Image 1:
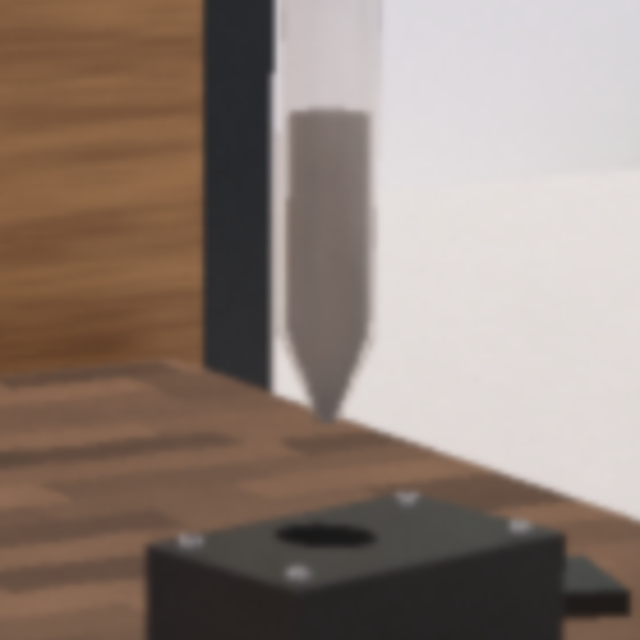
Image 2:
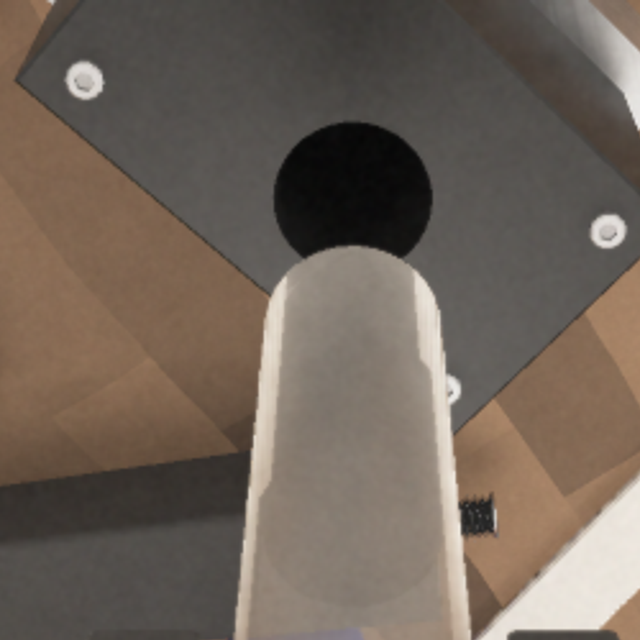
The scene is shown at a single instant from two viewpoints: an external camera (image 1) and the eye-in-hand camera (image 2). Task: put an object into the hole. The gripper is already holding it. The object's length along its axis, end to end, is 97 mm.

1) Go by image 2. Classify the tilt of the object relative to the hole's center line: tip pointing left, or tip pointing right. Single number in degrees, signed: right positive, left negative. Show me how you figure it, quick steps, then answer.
Tip at (352,270)
50 mm back along its center line: (352,507)
If it were straight, that would be at (352,507)
The difference has a component of 0.0 px left
At about 12.63 px/mm, that's 0.0 / 12.63 = 0.0 mm
Its back end leans asin(0.0 / 50) = 0° that way
Answer: 0
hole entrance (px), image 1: (325,536)
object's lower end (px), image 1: (326,420)
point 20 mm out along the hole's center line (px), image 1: (326,423)
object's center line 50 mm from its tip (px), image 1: (329,134)
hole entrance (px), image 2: (352,200)
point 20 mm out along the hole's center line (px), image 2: (352,268)
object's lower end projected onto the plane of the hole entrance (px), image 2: (352,200)
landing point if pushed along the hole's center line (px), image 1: (325,536)
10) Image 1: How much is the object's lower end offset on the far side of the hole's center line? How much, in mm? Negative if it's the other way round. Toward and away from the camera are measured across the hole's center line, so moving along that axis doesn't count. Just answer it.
0.0
